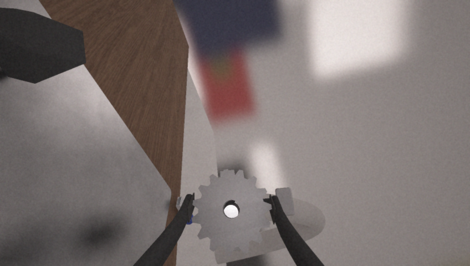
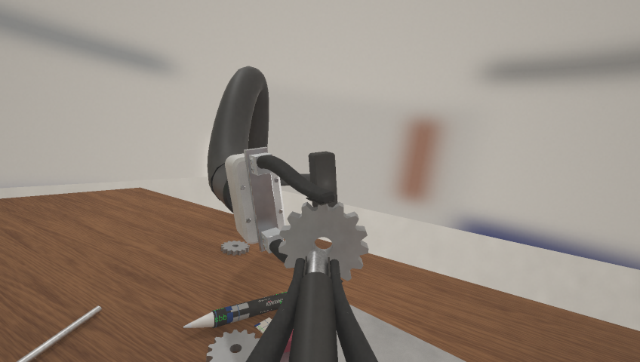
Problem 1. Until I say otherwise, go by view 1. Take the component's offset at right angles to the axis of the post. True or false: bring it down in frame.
True
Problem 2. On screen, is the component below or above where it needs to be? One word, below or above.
above
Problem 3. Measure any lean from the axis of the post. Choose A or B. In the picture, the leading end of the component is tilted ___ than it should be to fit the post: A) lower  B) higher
A
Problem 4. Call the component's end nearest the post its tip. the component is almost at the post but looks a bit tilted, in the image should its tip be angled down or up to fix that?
its tip should be angled up.
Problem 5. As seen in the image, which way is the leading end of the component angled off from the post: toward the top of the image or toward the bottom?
bottom
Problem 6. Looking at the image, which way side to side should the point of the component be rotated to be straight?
Left
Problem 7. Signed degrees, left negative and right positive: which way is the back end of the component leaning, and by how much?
-4°
